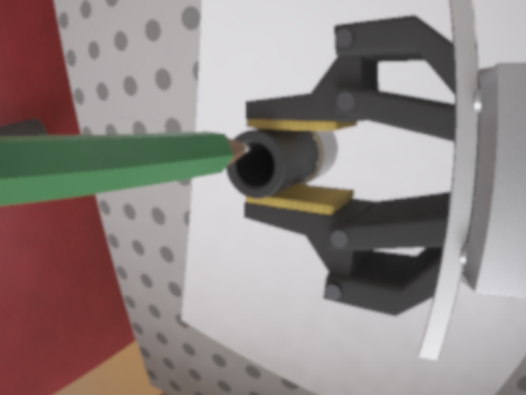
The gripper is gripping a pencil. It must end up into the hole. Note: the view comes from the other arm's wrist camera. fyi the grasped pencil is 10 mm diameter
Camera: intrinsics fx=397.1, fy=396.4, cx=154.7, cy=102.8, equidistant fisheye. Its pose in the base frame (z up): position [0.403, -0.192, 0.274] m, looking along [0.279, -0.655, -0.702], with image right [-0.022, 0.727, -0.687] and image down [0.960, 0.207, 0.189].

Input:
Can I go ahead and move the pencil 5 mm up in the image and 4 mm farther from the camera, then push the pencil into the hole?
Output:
Not yet. That move goes the wrong way. Tilt the pencil's rear end 3° down in the image, pivoting on its leading end. Move the pencil 5 mm down in the image and 4 mm farther from the camera. Then slide it straight in.
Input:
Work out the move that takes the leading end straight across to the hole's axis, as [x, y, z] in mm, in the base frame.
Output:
[5.9, -1.4, 1.0]
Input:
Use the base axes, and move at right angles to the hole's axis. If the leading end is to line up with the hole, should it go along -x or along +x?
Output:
+x
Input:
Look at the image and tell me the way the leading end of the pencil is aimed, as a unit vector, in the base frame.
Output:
[0.21, 0.05, -0.98]
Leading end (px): (247, 148)
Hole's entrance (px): (253, 164)
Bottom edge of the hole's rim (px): (258, 187)
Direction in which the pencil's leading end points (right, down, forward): [0.70, 0.03, 0.71]
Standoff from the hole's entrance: 8 mm
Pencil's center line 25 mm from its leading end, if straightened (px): (183, 161)
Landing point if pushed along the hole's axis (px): (262, 144)
